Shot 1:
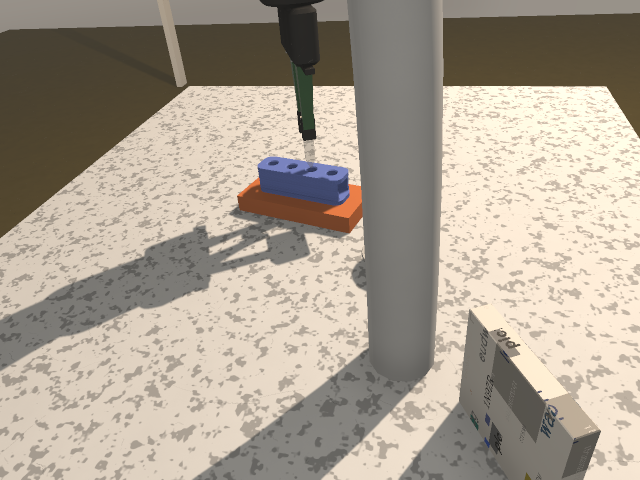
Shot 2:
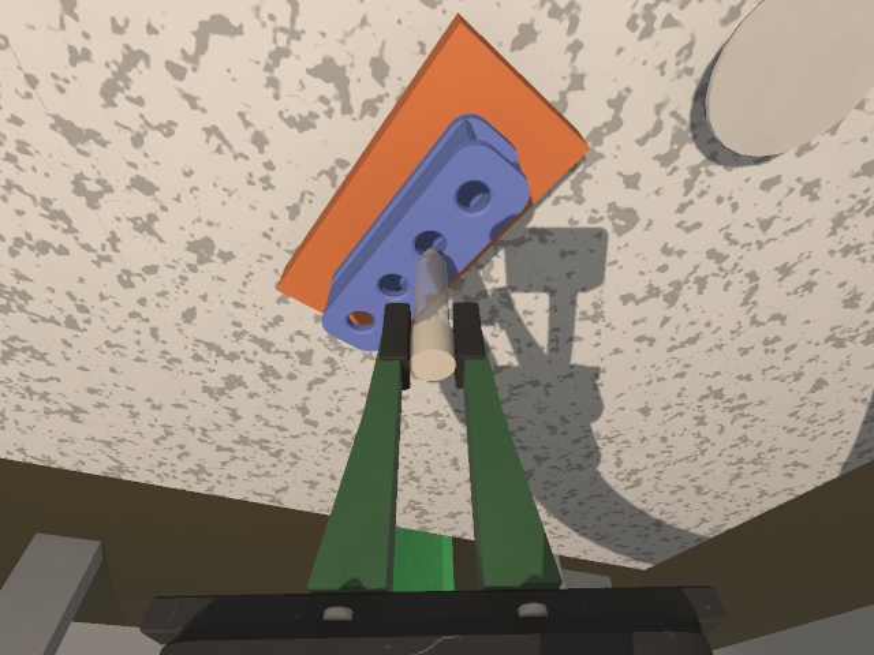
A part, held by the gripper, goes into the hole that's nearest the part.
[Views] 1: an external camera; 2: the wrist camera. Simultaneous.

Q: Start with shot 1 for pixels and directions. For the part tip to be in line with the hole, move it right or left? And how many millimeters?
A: 0.0 mm

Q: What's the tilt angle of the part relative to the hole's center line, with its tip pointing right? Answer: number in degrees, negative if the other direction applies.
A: 0

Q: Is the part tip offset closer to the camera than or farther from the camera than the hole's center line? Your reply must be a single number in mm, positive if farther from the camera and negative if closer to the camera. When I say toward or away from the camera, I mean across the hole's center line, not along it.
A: -0.2

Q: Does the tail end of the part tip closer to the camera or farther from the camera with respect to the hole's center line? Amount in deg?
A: 0°
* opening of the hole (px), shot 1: (311, 169)
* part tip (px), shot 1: (311, 166)
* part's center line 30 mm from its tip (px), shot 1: (308, 143)
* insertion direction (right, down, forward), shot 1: [0.07, 0.82, 0.56]
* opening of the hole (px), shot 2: (430, 246)
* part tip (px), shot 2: (431, 250)
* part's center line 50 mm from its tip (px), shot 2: (432, 338)
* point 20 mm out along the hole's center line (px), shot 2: (430, 276)
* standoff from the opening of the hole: 2.9 mm
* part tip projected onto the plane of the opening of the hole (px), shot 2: (431, 246)
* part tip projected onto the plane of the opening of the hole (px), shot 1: (311, 169)
